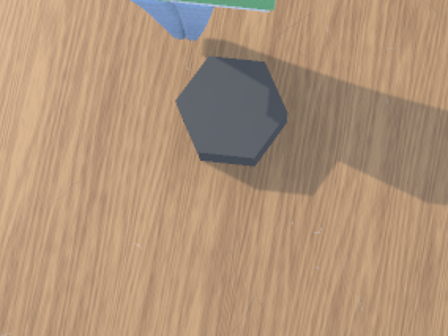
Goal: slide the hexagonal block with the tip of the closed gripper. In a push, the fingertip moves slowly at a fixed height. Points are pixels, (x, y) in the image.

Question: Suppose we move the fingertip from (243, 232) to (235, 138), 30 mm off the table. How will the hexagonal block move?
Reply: It slides along with almost no turn.
